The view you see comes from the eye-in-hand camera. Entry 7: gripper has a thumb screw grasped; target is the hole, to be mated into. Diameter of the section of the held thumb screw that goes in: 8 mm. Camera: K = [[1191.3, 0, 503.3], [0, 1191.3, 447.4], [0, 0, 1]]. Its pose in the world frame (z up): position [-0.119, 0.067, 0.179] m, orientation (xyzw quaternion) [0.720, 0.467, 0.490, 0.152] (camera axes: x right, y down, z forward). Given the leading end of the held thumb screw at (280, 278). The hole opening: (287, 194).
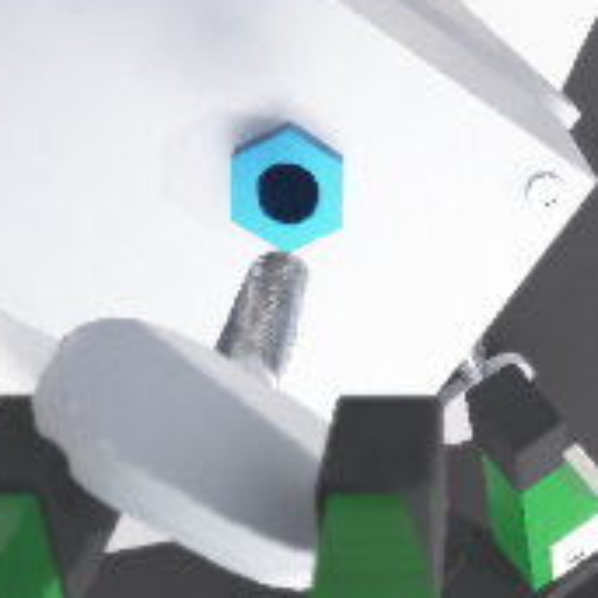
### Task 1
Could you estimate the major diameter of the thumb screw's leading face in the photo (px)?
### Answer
65 px

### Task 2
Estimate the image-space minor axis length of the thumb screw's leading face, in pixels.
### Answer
56 px

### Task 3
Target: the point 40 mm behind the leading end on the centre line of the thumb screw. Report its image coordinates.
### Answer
(212, 459)

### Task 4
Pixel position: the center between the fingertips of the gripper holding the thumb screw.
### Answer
(227, 455)

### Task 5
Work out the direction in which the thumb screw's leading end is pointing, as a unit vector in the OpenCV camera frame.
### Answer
[0.00, -0.54, 0.84]

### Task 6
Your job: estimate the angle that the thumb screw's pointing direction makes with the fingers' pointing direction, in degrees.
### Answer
0°

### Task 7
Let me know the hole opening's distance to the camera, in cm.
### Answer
16.9 cm

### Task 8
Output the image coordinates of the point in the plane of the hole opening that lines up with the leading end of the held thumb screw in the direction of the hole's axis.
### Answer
(289, 213)

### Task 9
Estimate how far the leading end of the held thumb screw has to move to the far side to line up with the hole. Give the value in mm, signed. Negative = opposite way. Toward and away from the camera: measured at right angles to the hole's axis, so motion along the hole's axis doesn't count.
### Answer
-2.7

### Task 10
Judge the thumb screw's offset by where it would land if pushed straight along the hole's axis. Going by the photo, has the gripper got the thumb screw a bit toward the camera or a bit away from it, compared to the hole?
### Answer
A bit away from the camera, 2.7 mm.

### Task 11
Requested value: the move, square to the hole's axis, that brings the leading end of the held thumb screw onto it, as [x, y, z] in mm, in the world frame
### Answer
[-2.4, 0.9, -0.9]

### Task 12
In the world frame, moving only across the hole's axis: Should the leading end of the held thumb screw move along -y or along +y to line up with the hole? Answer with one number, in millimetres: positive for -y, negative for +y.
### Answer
-0.9

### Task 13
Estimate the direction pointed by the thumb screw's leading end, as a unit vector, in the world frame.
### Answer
[0.43, 0.48, -0.76]

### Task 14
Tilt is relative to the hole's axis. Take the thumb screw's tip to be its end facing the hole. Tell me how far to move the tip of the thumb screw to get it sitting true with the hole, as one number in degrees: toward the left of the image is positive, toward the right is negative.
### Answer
6°

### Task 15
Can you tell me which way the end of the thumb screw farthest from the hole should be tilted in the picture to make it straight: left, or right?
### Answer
Right

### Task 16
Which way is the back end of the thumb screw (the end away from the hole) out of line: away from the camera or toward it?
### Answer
Away from the camera

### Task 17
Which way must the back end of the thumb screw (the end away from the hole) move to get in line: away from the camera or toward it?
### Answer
Toward it
